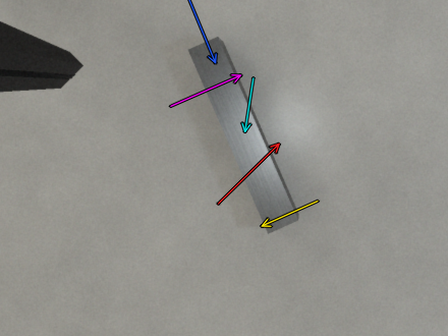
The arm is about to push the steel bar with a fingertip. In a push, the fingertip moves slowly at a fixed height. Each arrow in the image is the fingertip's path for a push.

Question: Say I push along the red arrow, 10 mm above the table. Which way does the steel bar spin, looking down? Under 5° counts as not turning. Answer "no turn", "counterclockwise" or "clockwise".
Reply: counterclockwise
